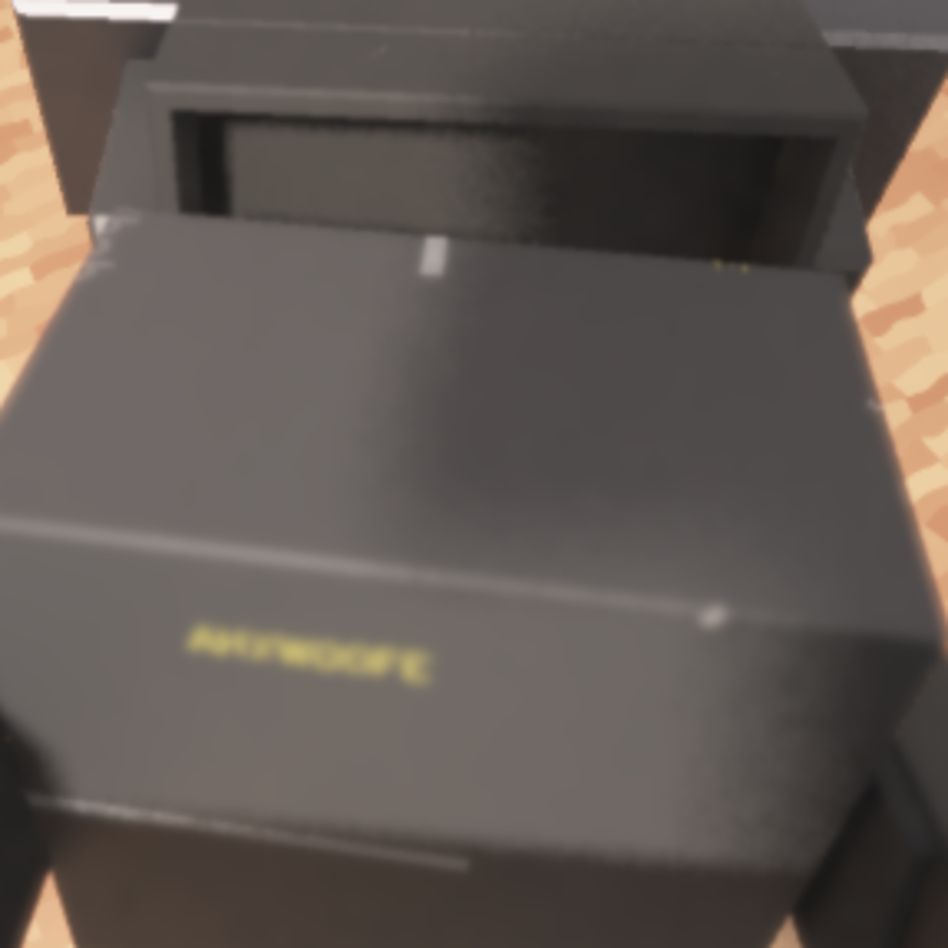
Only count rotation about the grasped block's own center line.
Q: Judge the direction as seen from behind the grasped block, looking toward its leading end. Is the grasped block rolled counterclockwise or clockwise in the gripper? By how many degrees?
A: Clockwise, 2.7 deg
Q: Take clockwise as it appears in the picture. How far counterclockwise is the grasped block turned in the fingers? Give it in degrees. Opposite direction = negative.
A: -2.7
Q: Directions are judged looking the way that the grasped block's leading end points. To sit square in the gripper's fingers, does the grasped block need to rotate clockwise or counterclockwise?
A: Counterclockwise
